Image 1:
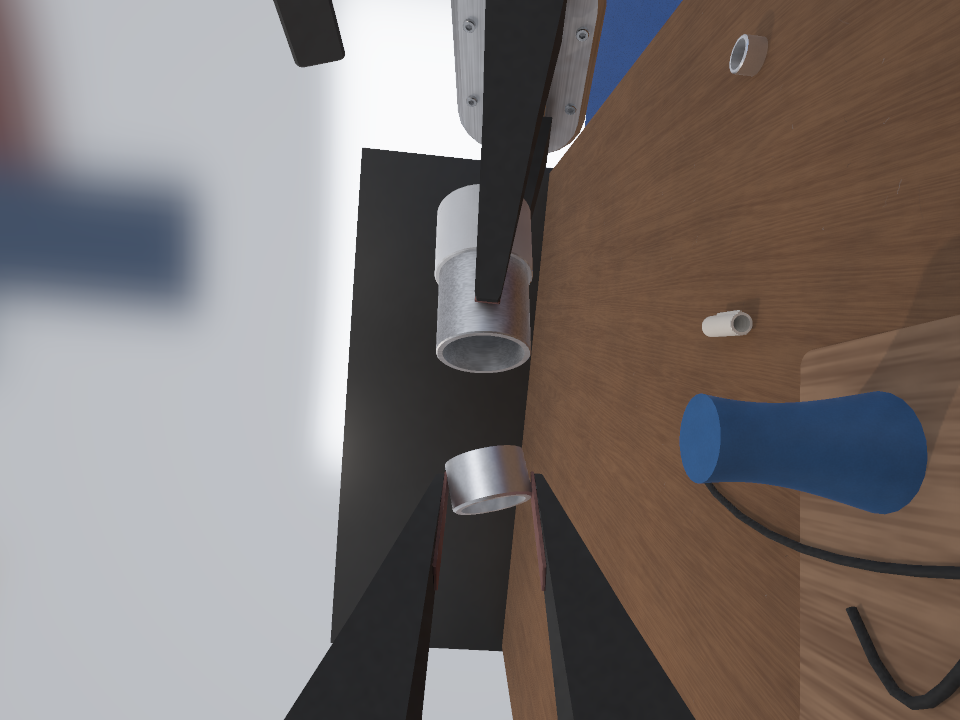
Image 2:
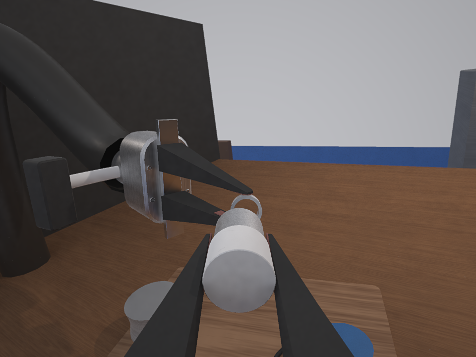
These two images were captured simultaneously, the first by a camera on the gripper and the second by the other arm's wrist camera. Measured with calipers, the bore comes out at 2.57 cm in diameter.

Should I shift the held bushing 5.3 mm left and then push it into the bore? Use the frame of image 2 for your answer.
Not yet. Tilt the held bushing's rear end 12° closer to the camera, pivoting on its leading end. Then make that move, and guide it straight in.

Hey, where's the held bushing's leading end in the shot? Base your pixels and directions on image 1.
[484, 458]

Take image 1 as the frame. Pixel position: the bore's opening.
[483, 354]

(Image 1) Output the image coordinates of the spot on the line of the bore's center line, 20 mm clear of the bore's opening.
[483, 414]

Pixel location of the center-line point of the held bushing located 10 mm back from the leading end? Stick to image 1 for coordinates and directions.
[490, 491]

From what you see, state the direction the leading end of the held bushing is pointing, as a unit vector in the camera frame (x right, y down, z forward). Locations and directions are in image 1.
[-0.20, -0.90, 0.39]

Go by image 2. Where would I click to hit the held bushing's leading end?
[246, 211]

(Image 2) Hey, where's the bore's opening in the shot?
[239, 229]

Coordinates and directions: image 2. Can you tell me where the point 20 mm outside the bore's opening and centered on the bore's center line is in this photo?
[239, 217]

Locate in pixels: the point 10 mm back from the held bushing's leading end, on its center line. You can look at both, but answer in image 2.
[246, 209]

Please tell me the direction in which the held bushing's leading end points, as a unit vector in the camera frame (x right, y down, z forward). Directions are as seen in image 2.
[-0.01, 0.07, -1.00]

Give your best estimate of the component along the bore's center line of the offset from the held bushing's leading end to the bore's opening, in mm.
31.9 mm

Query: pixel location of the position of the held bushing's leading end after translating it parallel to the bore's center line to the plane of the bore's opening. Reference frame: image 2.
[247, 230]

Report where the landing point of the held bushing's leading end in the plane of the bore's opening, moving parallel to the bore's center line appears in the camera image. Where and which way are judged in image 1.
[484, 361]
